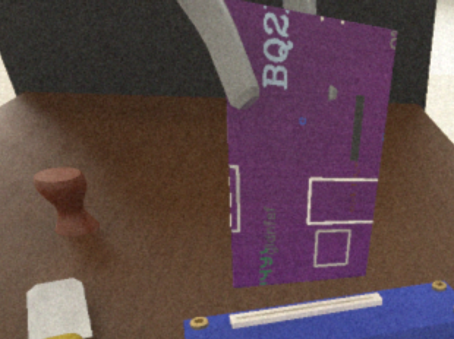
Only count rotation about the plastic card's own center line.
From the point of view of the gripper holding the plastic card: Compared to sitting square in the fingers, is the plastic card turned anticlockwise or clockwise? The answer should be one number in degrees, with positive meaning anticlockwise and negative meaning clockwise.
-23

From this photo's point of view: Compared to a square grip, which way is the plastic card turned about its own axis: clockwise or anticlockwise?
Clockwise

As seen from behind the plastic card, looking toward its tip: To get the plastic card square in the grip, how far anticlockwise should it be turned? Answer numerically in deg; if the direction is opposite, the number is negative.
23

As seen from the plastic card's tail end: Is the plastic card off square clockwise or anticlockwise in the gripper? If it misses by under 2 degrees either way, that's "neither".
Clockwise
